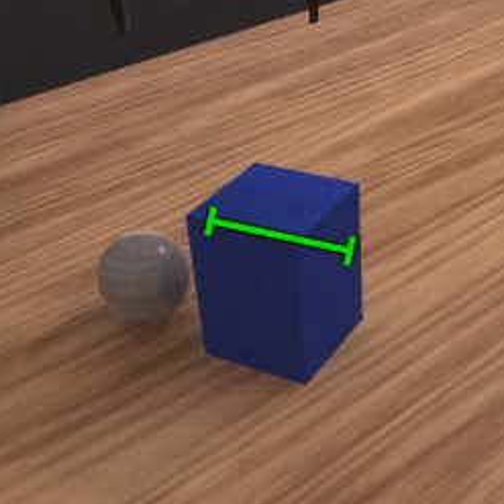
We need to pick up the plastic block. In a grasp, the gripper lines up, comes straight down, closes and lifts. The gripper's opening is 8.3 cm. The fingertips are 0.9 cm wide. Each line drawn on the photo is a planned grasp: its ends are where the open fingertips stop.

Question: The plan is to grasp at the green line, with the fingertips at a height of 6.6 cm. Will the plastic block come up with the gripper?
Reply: Yes
